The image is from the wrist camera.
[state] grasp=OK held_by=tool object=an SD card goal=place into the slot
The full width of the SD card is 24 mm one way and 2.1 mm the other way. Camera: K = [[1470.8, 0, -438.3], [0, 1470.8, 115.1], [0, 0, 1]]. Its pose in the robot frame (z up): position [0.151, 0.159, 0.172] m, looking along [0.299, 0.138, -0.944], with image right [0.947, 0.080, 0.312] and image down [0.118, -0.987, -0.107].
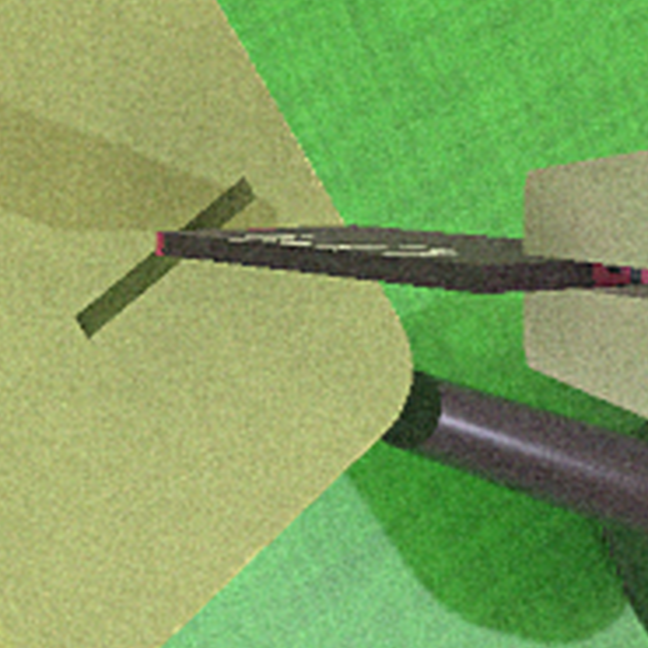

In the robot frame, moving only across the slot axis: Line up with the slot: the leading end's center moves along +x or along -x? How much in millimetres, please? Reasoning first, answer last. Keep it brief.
Move down in the image ≈ 1.3 mm, along [0.12, -0.99, 0.00]
Move farther from the camera ≈ -6.3 mm, along [0.99, 0.12, 0.00]
x: 1.3 × 0.12 + -6.3 × 0.99 = -6.1 mm
So: -x, 6.1 mm
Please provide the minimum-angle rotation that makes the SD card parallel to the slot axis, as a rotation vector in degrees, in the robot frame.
[-6, -3, 0]
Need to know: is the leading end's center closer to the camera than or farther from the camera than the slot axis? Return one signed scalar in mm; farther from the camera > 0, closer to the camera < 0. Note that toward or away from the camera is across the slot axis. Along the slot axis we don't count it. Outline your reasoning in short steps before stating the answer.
Leading end at (257,239), slot at (168,255)
Gap along the axis ≈ 4.6 mm
Pushed straight in, it lands at (220,240)
Its miss has a component of 53.7 px farther from the camera
Scale that way ≈ 8.52 px/mm
Offset = 53.7 / 8.52 = 6.3 mm
So: 6.3
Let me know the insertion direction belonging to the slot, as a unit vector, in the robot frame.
[0.00, 0.00, -1.00]
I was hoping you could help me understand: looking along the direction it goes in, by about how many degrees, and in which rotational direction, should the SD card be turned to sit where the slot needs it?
31° counterclockwise
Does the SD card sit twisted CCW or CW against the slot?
It sits twisted 31° CW.
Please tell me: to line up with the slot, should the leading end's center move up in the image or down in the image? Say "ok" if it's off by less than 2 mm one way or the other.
ok
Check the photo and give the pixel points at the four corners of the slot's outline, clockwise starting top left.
(74,316), (244,176), (257,197), (87,339)
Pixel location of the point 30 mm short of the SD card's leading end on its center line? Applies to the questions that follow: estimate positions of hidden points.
(576,271)
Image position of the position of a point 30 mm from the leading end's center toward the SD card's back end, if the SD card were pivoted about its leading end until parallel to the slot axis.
(563,228)
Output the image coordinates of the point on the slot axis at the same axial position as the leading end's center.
(203,254)
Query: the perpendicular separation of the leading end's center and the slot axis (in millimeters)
6.4 mm
